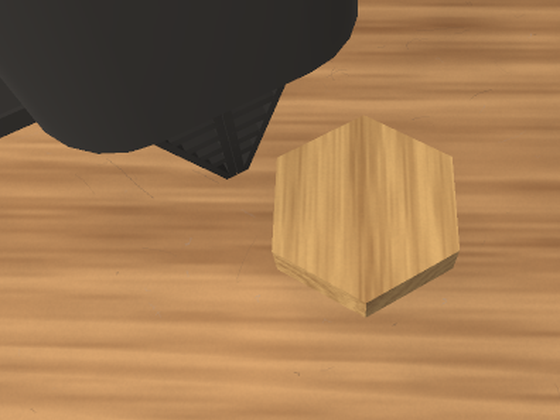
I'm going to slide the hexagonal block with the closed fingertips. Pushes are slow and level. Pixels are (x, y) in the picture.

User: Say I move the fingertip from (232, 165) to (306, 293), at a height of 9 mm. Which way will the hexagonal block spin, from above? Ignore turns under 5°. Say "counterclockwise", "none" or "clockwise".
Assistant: counterclockwise
